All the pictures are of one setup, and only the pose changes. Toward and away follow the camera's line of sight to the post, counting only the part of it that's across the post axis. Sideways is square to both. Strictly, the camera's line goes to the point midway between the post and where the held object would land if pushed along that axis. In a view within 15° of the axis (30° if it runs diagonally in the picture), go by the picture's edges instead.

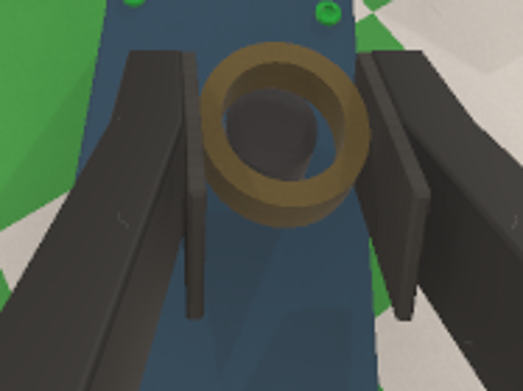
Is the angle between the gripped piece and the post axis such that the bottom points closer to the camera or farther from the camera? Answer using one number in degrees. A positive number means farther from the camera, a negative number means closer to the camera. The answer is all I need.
0
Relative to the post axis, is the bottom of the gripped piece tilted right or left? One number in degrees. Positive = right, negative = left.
-1
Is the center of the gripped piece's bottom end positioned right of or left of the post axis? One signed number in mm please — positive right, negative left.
1.3
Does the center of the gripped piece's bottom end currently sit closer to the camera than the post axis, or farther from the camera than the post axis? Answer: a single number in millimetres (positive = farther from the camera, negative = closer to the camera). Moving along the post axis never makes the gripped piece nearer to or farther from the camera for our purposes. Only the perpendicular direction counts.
-4.4
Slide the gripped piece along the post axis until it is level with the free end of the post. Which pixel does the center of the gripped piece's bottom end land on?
(274, 148)
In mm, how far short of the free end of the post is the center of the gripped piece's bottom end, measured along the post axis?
2.0 mm

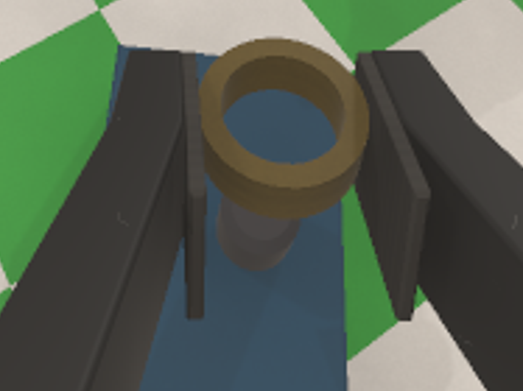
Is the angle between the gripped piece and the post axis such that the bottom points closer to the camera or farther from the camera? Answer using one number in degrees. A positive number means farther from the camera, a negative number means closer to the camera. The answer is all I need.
-11
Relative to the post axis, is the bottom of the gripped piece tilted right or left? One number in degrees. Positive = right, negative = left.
6
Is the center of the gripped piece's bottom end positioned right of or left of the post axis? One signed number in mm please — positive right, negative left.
-1.3
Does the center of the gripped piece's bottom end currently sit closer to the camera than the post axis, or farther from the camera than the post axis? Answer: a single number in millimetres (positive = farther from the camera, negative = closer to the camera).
1.5
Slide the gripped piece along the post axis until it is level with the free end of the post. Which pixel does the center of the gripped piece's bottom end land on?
(257, 197)
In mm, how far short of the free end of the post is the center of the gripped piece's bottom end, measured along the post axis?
30.6 mm

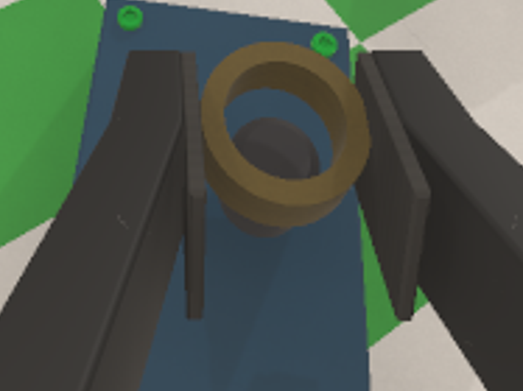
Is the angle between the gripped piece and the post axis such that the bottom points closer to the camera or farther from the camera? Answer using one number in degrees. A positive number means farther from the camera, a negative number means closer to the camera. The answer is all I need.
0
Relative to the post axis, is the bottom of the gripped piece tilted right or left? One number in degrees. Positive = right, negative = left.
0
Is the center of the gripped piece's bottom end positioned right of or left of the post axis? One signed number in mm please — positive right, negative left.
-1.2
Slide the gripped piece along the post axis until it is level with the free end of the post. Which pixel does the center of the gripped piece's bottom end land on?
(268, 155)
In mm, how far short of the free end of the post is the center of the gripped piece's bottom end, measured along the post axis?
4.9 mm

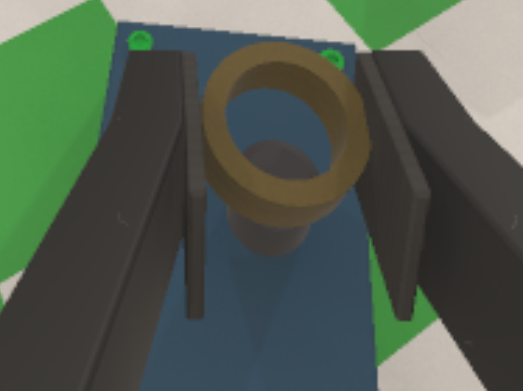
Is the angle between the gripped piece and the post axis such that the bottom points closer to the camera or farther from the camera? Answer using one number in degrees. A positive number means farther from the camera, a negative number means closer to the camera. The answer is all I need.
-2
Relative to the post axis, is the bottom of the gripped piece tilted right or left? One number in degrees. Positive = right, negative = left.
-6
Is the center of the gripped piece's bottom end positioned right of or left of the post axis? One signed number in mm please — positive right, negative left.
-2.1
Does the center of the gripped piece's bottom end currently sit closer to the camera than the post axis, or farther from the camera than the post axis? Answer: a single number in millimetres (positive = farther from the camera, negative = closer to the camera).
0.6
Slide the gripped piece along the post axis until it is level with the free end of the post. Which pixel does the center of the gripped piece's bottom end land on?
(266, 170)
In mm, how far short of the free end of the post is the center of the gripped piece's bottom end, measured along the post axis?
11.1 mm

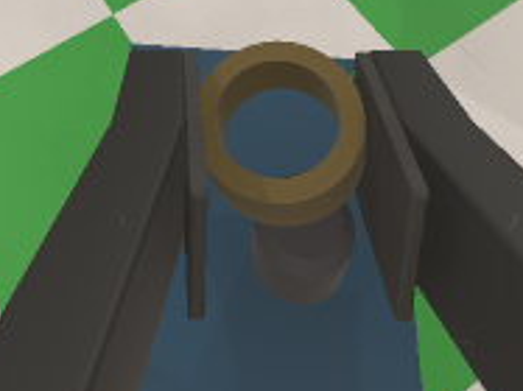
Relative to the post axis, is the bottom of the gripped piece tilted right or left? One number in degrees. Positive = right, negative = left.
8
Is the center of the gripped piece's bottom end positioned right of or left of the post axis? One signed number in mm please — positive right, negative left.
-5.2
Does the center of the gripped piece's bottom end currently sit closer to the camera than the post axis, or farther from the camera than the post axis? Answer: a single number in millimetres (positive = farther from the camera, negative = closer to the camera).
9.6
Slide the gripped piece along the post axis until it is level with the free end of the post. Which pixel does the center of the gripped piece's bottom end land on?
(281, 148)
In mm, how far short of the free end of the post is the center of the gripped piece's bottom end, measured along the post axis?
2.2 mm
